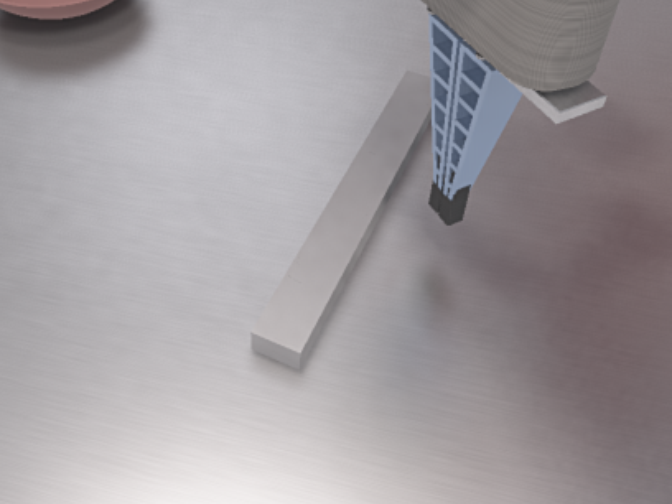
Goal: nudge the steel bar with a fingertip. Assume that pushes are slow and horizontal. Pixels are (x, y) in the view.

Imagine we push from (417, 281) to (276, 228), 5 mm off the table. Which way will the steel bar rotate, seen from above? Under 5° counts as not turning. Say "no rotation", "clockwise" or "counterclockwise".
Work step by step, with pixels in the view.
In the view, it goes mostly left.
The center of mass is at (361, 196).
The push's line passes below the center of mass.
Pushing left, below the center of mass, turns it clockwise.
Answer: clockwise
